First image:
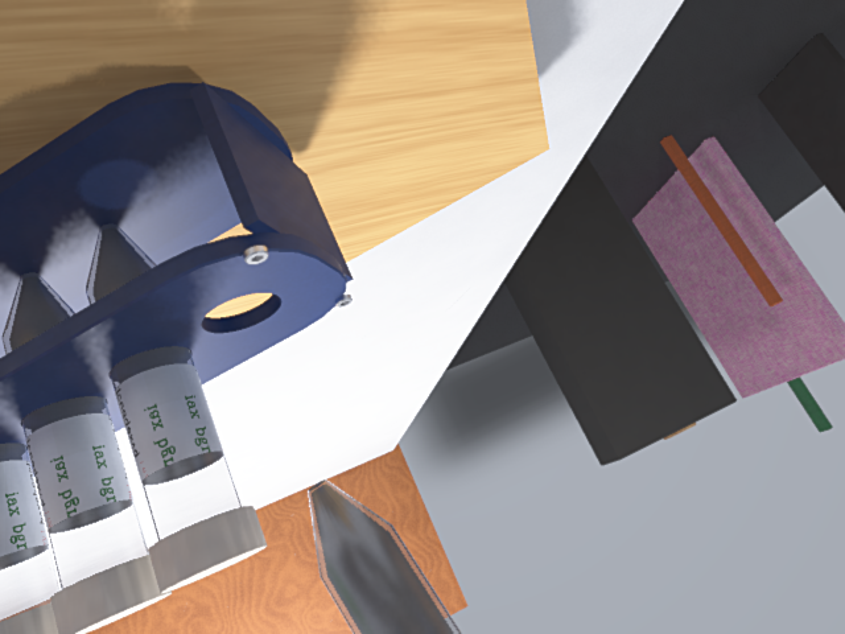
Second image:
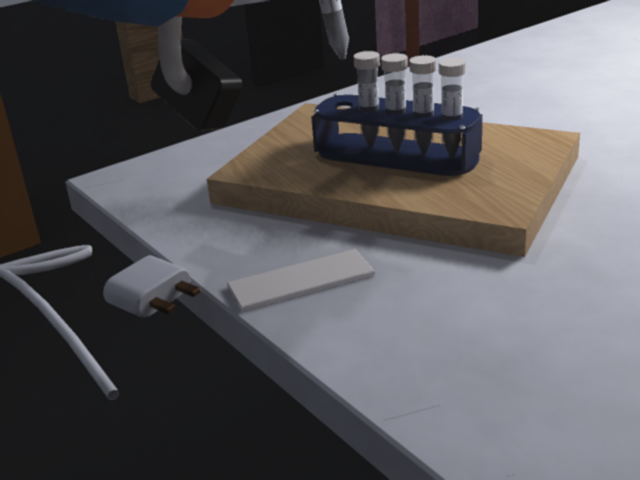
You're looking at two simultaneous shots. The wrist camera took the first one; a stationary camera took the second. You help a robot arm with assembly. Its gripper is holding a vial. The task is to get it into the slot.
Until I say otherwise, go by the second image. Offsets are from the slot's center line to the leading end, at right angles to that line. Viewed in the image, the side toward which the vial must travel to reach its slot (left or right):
Left
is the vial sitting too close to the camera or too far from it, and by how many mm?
too far from the camera, 3.9 mm
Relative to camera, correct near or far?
Near
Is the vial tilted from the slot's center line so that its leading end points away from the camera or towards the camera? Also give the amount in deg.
Towards, 6°
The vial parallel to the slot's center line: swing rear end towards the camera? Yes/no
Yes
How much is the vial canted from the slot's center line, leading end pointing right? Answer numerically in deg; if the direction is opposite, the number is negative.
9
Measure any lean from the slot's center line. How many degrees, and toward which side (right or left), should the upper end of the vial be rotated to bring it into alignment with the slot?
9° to the right
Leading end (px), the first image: (316, 485)
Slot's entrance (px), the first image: (242, 313)
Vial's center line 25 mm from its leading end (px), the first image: (392, 608)
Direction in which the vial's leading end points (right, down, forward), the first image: [-0.57, -0.76, 0.29]
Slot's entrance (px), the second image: (342, 105)
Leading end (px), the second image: (343, 58)
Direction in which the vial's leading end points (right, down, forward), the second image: [0.23, 0.89, 0.39]
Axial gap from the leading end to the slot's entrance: 0.0355 m
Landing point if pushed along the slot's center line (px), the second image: (345, 103)
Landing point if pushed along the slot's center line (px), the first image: (253, 318)
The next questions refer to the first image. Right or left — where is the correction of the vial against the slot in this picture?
Left
